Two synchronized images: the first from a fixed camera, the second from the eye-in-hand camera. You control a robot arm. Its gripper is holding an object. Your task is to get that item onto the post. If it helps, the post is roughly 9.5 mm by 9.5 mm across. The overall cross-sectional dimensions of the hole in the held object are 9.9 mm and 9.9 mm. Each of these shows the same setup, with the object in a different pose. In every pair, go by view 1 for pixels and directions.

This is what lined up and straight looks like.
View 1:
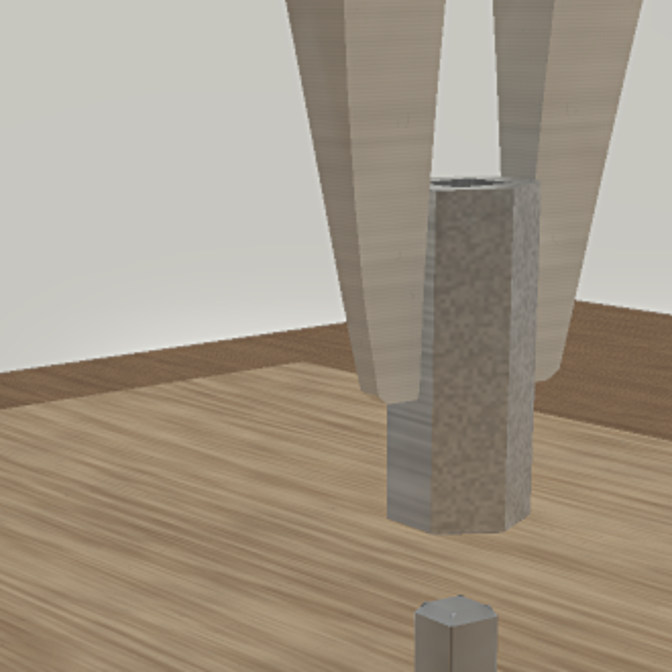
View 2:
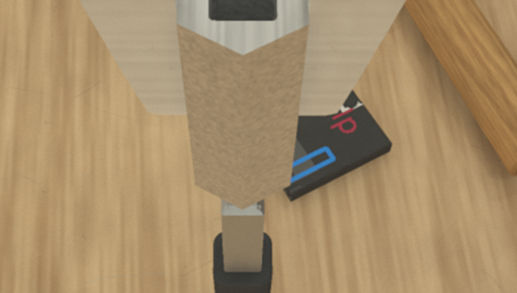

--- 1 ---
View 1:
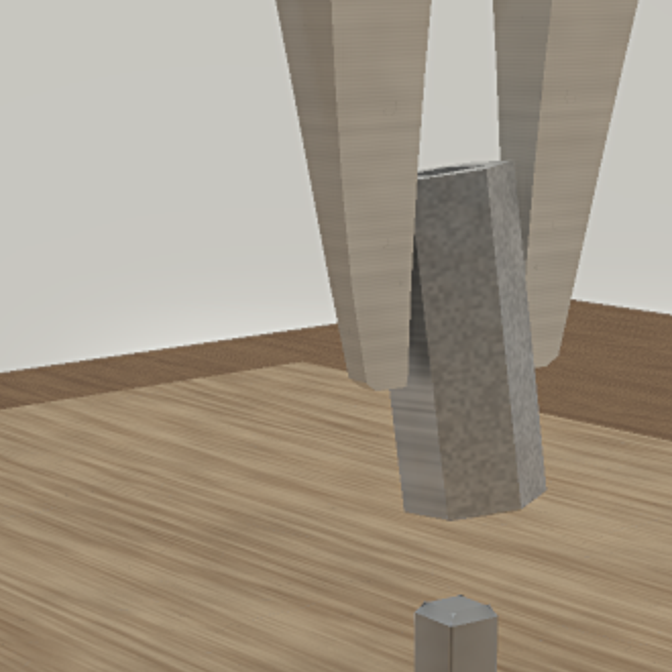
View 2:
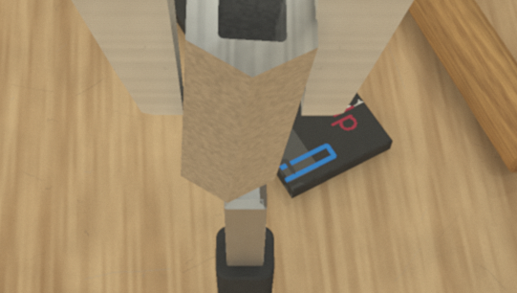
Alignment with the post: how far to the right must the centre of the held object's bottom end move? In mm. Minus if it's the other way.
-2.5
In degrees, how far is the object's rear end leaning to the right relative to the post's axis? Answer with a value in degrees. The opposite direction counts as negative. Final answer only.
-7
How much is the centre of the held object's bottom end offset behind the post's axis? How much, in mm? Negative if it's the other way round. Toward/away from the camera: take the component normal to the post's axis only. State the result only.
2.5
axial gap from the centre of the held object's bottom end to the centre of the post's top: 15.2 mm

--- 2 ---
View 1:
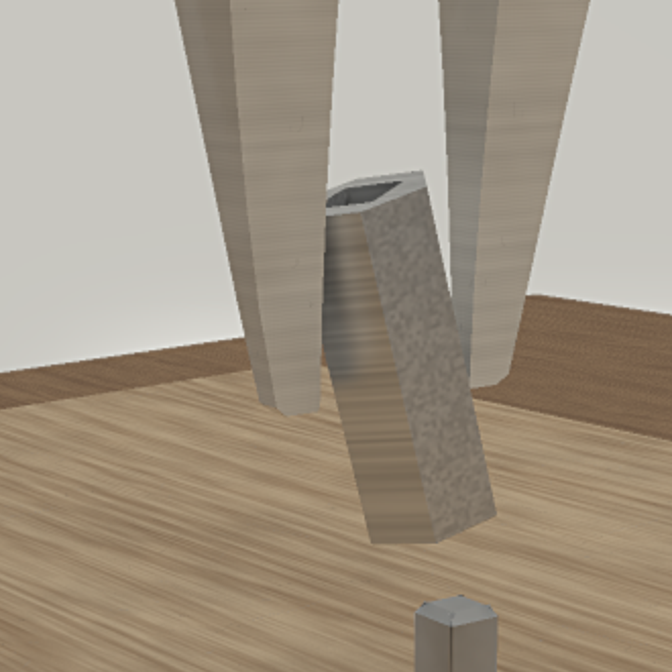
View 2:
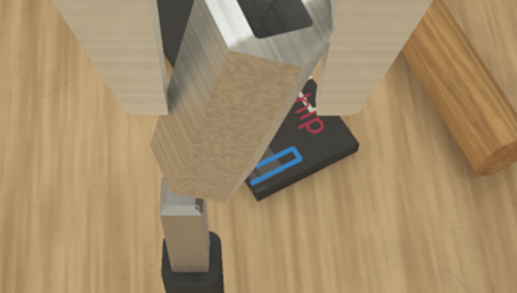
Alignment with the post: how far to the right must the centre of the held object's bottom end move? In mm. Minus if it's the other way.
3.9
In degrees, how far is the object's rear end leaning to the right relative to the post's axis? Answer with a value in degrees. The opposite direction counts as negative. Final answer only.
-13
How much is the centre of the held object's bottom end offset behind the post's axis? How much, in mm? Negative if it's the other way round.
-3.8
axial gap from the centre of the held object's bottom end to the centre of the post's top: 14.5 mm

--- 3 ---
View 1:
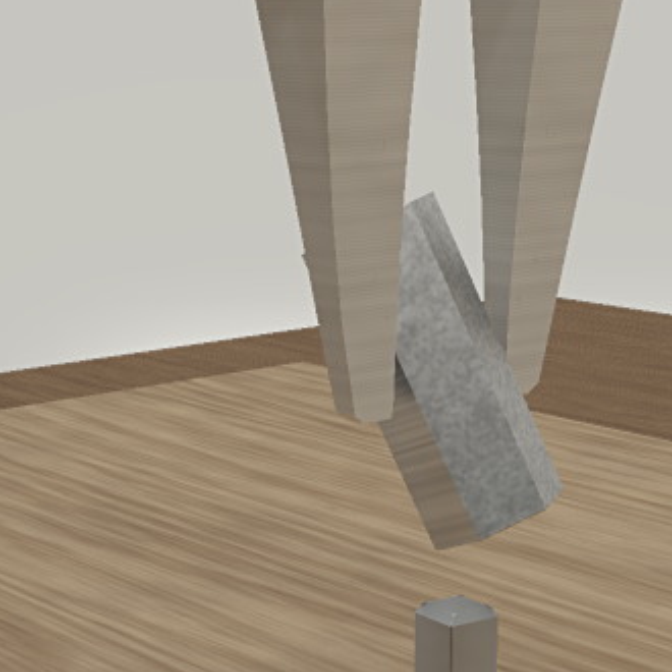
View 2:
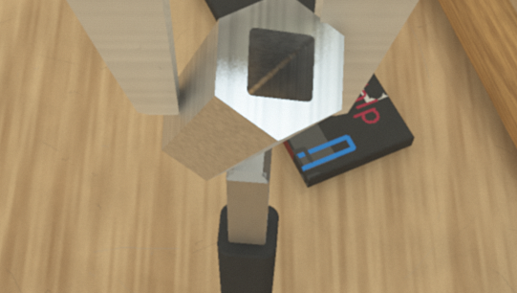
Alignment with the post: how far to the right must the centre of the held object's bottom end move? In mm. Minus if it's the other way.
-6.4
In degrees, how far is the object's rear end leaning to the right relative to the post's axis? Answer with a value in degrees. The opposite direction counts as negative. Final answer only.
-25
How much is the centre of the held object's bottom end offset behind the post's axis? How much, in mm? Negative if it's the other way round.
5.4
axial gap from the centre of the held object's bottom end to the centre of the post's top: 11.7 mm
